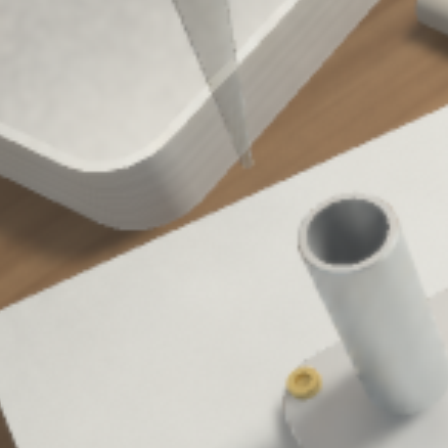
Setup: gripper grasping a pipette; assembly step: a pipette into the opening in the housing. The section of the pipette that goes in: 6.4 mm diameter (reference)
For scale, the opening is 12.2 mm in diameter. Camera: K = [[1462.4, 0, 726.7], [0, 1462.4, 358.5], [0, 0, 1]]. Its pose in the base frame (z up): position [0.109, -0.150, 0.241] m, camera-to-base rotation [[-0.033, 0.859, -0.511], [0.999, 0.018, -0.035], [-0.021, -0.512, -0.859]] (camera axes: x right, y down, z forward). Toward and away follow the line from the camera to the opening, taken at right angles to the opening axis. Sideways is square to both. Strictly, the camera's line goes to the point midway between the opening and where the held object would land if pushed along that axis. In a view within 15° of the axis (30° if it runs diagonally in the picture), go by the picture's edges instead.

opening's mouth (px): (347, 231)
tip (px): (247, 164)
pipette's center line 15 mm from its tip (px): (224, 83)
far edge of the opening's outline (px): (334, 202)
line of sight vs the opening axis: 39°
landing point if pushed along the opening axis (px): (311, 296)
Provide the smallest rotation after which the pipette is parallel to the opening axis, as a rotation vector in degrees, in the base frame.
[7, 1, 0]
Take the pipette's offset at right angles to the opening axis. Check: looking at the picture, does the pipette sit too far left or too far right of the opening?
Too far left
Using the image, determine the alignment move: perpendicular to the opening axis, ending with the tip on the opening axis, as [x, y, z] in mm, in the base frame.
[-11.4, 3.4, 0.0]
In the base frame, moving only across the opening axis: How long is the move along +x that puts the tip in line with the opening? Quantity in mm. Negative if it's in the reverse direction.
-11.4
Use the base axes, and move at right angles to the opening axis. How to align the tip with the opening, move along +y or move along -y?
+y
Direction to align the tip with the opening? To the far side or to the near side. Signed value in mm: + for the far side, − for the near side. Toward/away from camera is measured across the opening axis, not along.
8.4
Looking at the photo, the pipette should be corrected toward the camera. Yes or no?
No
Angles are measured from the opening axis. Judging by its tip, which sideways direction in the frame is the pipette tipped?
Left
